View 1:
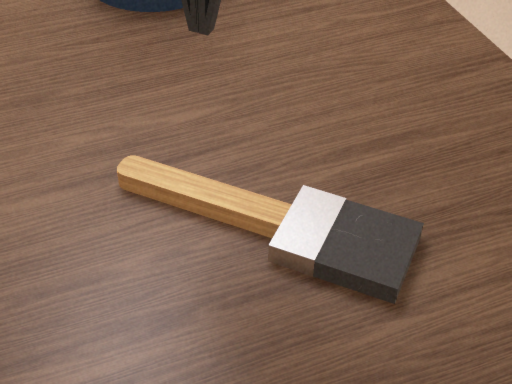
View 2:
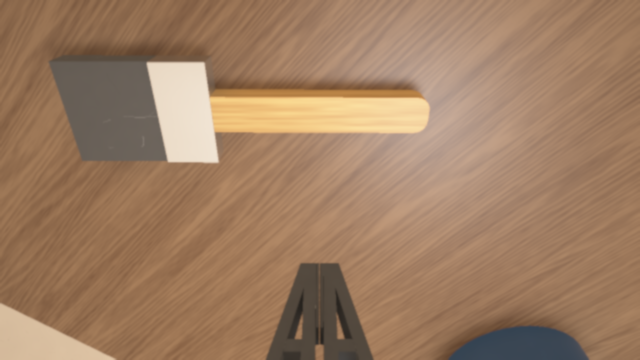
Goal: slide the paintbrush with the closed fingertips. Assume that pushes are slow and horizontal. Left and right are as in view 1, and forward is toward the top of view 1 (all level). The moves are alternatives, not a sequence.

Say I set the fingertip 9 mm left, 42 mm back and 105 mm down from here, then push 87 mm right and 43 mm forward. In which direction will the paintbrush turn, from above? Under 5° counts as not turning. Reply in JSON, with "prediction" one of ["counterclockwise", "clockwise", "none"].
{"prediction": "clockwise"}

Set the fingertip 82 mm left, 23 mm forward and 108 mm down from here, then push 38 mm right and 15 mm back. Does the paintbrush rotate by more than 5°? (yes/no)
no

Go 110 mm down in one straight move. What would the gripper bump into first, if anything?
The paintbrush
